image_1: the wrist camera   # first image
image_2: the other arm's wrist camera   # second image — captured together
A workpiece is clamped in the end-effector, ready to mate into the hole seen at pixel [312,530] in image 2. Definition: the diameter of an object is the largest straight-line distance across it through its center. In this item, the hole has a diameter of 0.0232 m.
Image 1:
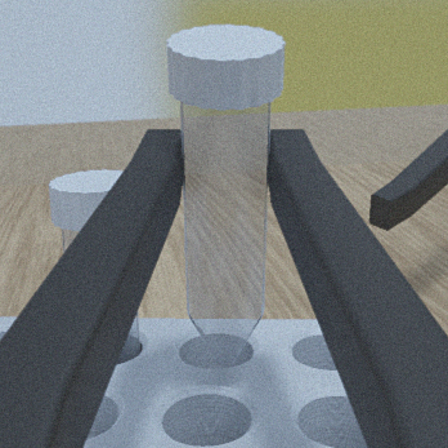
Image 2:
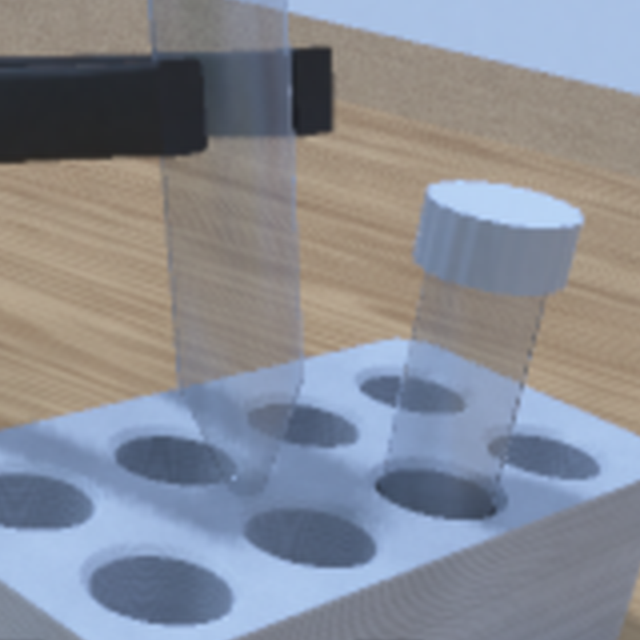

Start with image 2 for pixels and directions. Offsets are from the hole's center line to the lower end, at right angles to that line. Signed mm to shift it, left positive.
-12 mm
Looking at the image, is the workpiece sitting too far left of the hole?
Yes
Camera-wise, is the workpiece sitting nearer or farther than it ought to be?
farther
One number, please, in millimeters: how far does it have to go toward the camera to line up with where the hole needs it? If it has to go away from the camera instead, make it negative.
+5 mm
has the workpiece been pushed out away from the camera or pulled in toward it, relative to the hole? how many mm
pushed out away from the camera, 5 mm
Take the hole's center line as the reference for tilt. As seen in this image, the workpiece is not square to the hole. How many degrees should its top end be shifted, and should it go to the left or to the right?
12 degrees, to the right
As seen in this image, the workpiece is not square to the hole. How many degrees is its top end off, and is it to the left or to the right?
12 degrees, to the left
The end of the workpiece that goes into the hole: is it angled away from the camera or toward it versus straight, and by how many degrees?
Toward the camera, 8°
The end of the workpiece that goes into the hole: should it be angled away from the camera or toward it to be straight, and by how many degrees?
Away from the camera, 8°
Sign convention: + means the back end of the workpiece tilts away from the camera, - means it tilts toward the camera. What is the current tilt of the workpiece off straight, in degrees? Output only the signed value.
+8
